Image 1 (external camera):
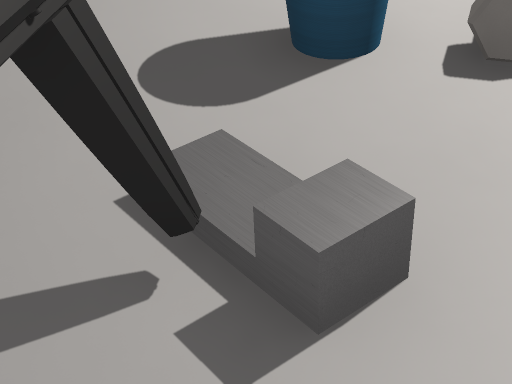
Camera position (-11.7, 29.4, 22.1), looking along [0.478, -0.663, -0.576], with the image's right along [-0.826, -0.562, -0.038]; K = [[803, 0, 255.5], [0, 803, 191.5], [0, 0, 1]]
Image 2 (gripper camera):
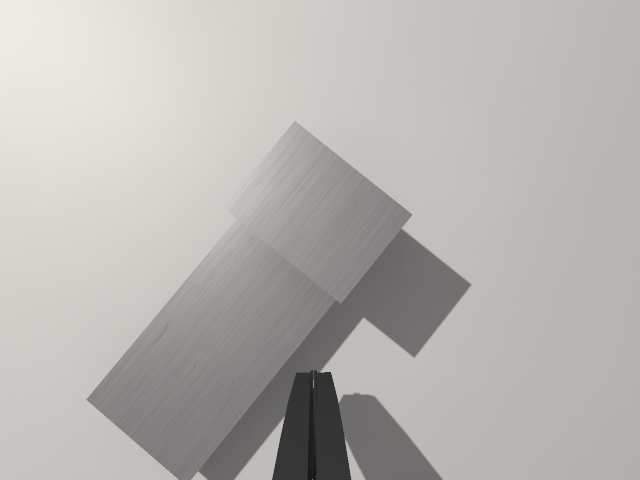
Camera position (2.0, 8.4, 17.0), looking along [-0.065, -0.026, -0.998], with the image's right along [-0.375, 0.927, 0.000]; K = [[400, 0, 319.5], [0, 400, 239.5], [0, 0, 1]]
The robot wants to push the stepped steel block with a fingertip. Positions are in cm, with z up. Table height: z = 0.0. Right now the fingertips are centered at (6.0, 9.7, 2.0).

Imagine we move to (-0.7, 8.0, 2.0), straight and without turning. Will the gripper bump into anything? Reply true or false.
true

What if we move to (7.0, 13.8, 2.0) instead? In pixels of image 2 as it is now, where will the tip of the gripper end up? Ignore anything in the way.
(407, 453)
